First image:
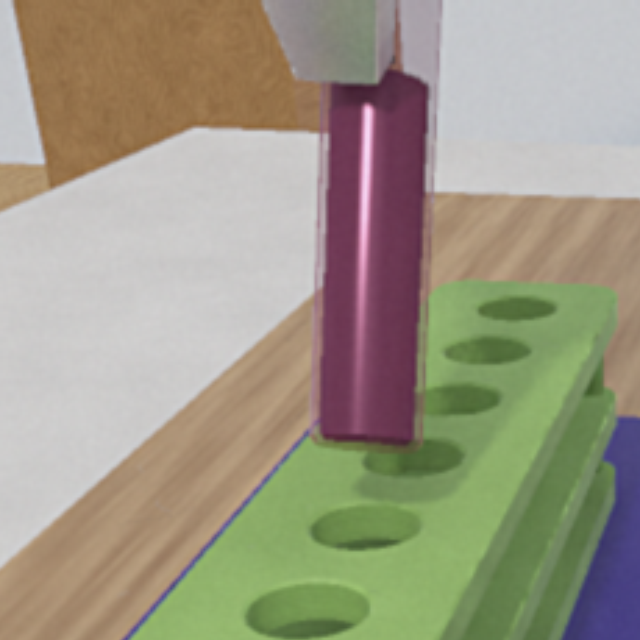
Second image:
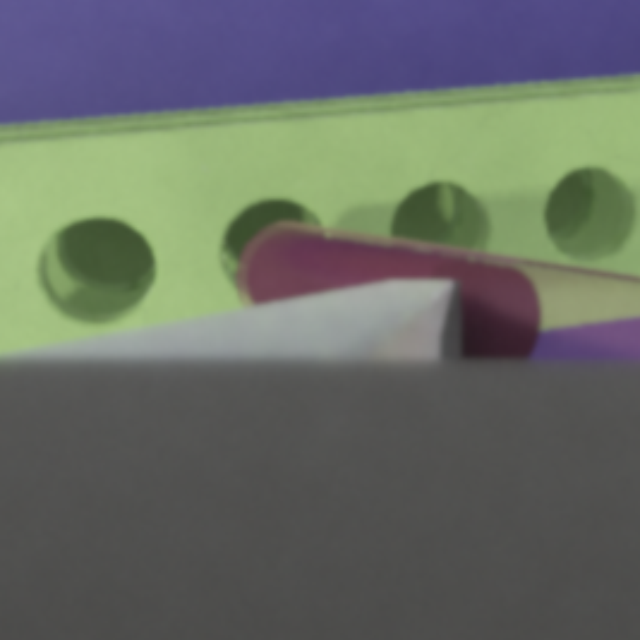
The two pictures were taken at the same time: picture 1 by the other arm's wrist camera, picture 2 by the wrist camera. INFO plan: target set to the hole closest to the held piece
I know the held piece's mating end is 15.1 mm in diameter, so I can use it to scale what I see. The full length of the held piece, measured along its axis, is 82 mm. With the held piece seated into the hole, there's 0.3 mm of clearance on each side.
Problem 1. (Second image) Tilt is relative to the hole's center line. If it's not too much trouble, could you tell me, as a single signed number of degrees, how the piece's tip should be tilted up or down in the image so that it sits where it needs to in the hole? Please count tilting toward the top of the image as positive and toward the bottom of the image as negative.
+3°
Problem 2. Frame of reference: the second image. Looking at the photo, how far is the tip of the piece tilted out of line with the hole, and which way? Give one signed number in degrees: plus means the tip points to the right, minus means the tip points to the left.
-27°
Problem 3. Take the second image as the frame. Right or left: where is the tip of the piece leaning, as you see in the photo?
left
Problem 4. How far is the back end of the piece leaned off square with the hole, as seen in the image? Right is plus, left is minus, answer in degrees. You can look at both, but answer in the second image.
27°
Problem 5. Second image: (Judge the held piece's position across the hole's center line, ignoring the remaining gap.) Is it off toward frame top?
No
